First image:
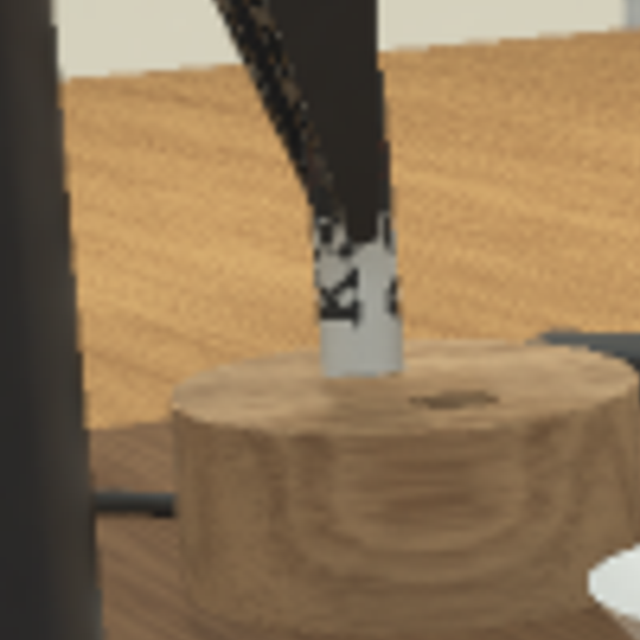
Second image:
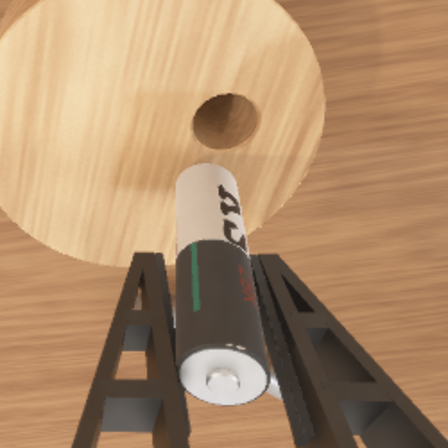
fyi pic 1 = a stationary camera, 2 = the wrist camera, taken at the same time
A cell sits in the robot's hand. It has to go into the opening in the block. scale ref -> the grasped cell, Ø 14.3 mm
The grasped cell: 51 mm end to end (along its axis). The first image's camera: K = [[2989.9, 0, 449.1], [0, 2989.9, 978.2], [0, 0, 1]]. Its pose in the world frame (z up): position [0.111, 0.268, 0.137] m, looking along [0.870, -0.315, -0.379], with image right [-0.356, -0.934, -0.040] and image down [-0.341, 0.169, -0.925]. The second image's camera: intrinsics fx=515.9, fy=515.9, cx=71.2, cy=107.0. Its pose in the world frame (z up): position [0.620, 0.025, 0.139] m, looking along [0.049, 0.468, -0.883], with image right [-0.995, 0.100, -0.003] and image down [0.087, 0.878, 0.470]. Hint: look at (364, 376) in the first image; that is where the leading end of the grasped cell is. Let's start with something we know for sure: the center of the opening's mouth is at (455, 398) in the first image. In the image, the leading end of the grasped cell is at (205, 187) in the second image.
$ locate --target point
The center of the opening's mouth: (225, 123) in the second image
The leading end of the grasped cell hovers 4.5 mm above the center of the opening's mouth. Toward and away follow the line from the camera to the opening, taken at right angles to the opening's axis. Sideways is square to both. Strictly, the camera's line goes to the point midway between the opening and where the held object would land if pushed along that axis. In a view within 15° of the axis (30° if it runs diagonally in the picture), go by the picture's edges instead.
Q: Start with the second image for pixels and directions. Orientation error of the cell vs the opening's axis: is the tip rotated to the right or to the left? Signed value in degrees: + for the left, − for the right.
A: -9

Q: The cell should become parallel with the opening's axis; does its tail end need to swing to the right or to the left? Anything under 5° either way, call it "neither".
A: Right

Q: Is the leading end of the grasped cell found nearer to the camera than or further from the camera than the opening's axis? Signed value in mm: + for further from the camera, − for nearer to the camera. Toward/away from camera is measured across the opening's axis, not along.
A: 11.7

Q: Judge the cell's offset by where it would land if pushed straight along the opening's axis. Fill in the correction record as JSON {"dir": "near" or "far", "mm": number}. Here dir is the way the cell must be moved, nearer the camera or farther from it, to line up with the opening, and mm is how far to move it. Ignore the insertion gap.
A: {"dir": "near", "mm": 11.7}

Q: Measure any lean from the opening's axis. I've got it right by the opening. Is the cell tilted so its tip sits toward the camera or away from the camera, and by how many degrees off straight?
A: Tip away from the camera, 5°

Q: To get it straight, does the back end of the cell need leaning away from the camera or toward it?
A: Away from the camera
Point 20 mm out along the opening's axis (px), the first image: (450, 280)
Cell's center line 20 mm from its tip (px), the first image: (355, 256)
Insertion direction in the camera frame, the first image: [0.04, 0.92, 0.38]
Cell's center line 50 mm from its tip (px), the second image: (222, 377)
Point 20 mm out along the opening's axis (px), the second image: (251, 173)
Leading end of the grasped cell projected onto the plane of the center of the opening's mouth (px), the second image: (201, 176)
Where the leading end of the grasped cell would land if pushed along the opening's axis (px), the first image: (365, 402)

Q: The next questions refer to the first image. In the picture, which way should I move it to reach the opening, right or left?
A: right
